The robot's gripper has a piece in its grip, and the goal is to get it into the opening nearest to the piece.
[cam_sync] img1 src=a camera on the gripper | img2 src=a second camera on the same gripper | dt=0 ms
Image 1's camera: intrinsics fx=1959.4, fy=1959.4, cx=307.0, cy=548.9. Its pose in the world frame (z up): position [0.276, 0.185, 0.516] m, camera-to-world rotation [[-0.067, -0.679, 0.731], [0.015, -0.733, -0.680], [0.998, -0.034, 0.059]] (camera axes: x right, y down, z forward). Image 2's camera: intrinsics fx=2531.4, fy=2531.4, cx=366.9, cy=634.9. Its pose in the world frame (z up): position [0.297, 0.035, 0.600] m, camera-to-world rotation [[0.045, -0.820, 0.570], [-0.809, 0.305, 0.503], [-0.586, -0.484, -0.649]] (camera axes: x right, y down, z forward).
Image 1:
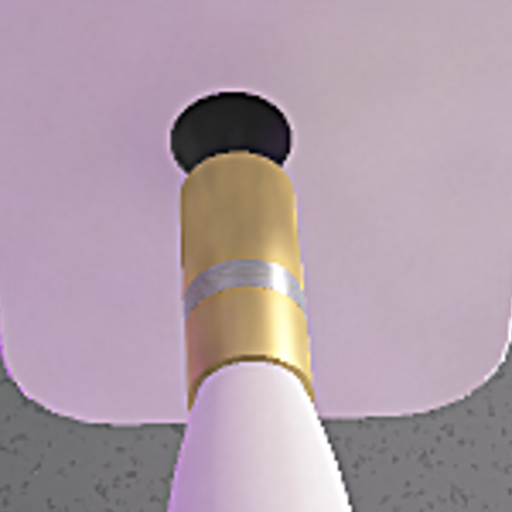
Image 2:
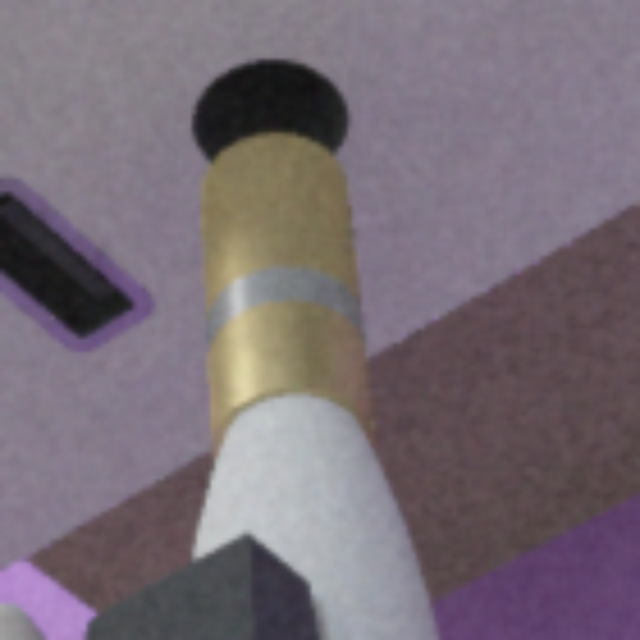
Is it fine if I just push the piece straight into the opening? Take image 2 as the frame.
Yes. It's lined up and straight, so push it straight in.
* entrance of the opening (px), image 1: [231, 140]
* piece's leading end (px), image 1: [236, 194]
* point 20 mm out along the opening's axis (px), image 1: [242, 326]
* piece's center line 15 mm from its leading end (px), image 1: [246, 338]
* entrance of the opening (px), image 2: [270, 123]
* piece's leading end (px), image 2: [274, 189]
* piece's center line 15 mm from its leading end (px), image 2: [288, 369]
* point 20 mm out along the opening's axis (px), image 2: [289, 356]
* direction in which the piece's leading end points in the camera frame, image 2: [-0.07, -0.76, 0.64]
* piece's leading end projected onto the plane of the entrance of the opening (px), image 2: [269, 121]
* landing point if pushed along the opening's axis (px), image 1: [233, 140]
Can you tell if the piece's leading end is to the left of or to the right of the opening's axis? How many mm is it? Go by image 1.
0.2 mm right
